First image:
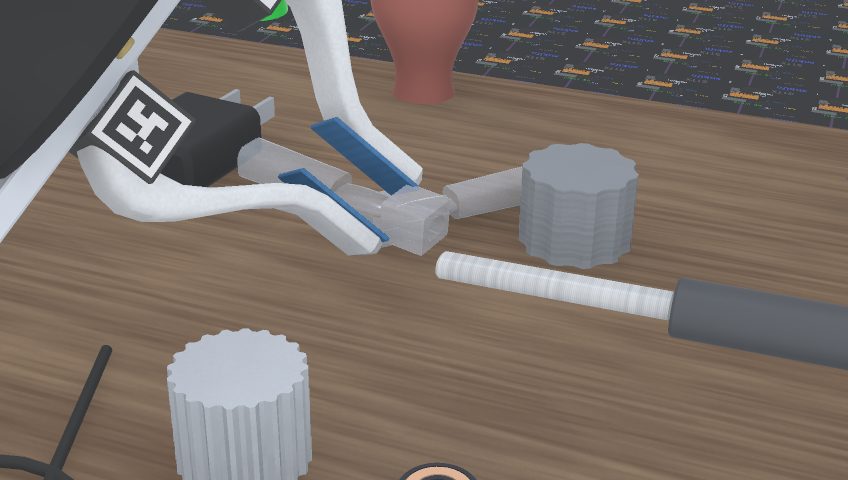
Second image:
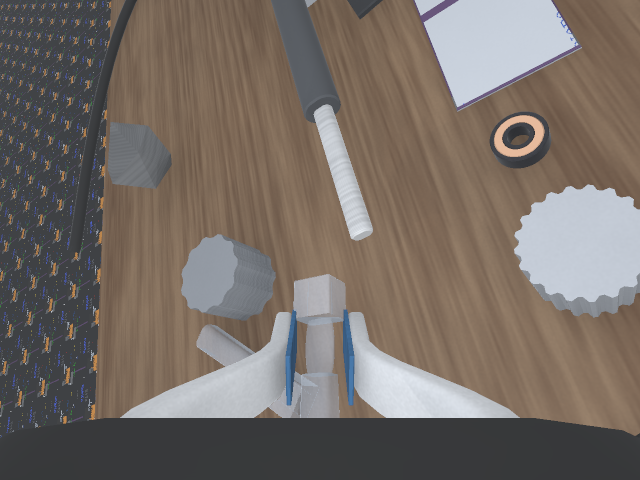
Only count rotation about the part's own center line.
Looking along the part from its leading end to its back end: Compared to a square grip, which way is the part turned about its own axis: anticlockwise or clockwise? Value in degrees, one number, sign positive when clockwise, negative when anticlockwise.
31.7
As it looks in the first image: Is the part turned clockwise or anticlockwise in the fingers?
clockwise
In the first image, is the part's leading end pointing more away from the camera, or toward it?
toward
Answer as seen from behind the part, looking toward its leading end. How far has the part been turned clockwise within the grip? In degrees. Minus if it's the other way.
-31.7
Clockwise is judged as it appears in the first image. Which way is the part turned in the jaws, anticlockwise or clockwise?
clockwise
